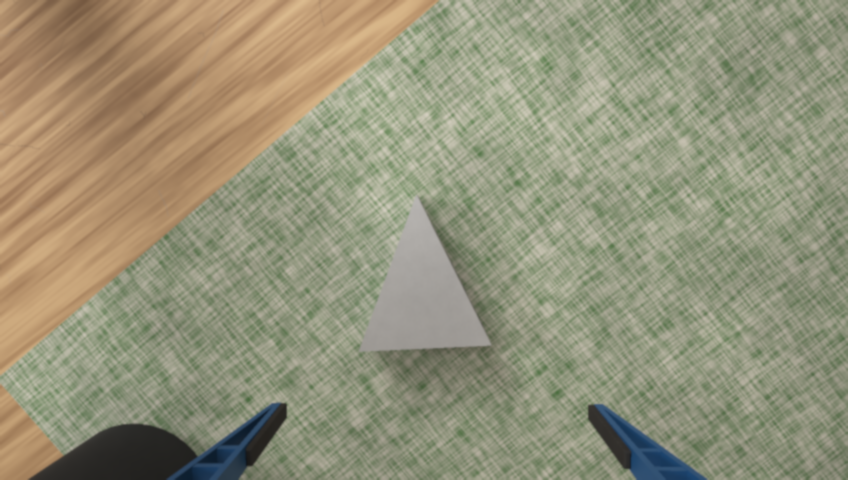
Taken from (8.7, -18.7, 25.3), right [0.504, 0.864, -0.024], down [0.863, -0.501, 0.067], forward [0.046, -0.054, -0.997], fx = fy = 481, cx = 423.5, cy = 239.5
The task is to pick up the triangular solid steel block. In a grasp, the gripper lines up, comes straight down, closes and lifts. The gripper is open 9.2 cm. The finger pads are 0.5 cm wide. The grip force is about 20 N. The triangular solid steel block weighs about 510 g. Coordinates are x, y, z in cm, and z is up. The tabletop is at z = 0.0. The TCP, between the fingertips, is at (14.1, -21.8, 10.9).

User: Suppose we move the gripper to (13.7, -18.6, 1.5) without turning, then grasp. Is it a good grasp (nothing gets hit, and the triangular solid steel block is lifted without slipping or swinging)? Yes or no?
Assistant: No
